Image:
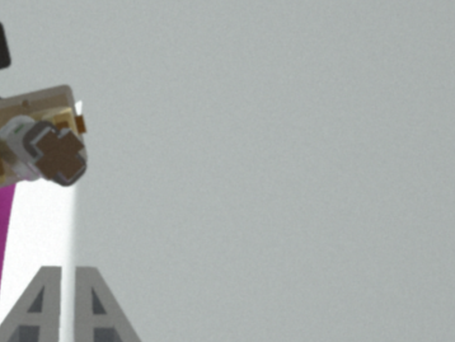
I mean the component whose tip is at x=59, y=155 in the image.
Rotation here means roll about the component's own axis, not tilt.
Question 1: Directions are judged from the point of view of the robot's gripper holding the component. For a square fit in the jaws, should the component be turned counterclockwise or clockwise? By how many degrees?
28.8° counterclockwise
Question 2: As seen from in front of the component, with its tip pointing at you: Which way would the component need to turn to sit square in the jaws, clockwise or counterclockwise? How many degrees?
28.8° clockwise
